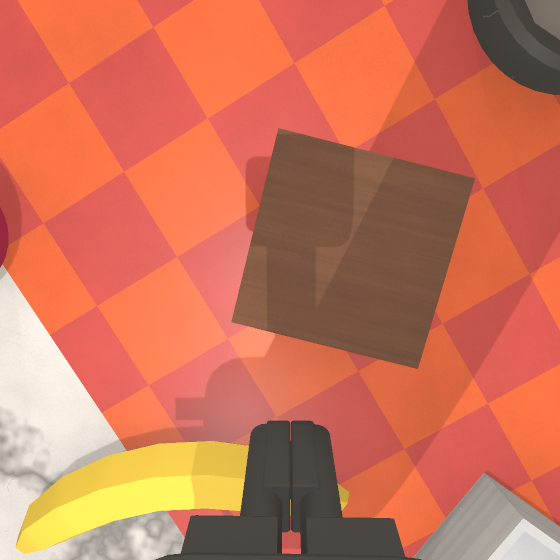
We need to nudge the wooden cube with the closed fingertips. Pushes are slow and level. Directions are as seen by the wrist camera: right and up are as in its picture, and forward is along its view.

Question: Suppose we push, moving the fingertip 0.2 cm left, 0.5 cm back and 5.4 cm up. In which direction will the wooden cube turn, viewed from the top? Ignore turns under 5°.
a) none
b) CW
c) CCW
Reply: b
